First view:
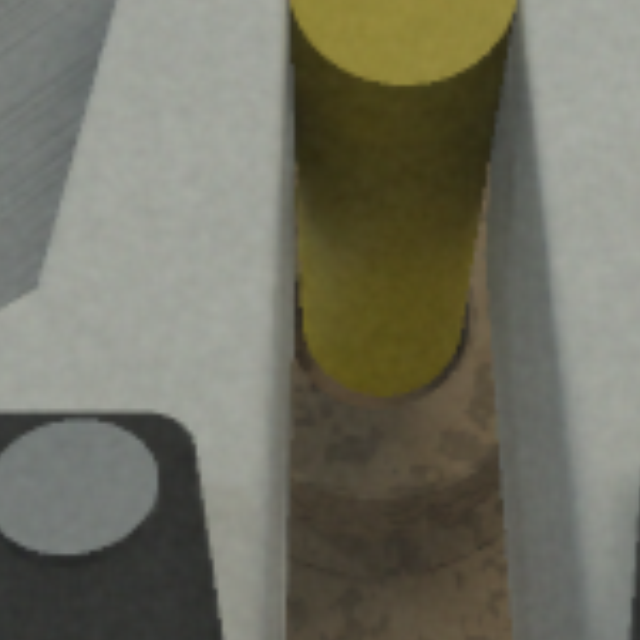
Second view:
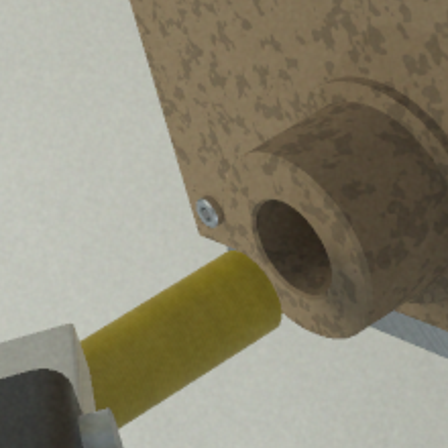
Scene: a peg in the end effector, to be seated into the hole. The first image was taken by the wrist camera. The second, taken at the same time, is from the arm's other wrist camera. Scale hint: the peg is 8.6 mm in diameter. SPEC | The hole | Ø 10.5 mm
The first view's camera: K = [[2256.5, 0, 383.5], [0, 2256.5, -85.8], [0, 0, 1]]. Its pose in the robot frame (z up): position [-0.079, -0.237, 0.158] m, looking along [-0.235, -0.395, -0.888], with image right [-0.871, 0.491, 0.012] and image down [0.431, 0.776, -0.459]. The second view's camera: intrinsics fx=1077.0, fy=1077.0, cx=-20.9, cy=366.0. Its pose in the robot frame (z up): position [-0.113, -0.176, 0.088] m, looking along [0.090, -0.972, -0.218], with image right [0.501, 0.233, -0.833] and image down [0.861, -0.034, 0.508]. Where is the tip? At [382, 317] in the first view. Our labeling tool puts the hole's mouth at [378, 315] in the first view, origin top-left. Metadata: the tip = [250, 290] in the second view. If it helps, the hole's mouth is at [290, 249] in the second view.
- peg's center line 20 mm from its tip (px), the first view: [390, 185]
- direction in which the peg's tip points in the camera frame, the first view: [-0.02, 0.46, 0.89]
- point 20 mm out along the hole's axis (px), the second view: [124, 354]
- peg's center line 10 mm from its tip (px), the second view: [165, 343]
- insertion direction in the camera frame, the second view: [0.83, -0.51, 0.22]
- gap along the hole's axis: 6.8 mm
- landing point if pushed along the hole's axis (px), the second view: [305, 255]
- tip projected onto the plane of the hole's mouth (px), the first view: [381, 353]
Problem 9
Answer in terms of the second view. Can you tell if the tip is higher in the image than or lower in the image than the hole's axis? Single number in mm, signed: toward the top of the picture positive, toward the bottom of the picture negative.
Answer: -1.2
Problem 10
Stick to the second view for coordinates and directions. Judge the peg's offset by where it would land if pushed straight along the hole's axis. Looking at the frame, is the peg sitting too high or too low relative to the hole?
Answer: Too low
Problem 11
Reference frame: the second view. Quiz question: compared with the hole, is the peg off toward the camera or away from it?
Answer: Toward it
